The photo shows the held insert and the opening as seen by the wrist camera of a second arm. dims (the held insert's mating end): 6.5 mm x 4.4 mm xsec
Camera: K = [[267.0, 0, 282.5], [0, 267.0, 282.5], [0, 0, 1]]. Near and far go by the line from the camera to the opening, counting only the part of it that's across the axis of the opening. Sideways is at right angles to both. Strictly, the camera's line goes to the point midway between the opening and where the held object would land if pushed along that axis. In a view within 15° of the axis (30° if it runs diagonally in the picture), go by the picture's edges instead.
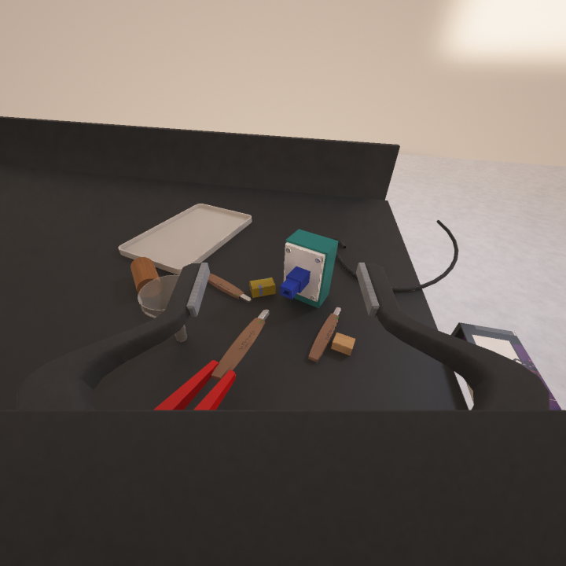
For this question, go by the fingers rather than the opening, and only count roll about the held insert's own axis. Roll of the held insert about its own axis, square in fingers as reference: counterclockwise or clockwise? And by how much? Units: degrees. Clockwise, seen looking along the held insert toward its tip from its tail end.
Can't tell exactly from this view: probably between 26° clockwise and 32° counterclockwise. A closer look or another angle would help.
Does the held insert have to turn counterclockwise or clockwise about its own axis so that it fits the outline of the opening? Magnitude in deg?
Unclear from this view: somewhere between 65° clockwise and 7° clockwise. A closer look or another angle would help.
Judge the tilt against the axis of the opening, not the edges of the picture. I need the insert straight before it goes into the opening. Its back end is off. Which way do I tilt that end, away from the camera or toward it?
Away from the camera.
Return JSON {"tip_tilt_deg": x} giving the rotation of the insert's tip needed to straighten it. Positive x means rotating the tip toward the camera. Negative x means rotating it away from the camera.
{"tip_tilt_deg": 3}
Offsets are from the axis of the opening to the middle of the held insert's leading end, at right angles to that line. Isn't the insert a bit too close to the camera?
No
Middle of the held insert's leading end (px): (267, 310)
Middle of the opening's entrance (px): (285, 292)
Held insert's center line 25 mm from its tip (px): (255, 326)
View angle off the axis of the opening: 48°
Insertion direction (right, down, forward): [0.51, -0.53, 0.68]
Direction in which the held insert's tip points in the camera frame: [0.42, -0.55, 0.73]
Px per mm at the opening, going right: 0.9
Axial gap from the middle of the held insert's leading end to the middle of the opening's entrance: 29 mm
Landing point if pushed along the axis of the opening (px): (281, 294)
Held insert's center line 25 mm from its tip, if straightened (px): (253, 326)
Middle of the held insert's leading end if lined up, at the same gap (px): (271, 308)
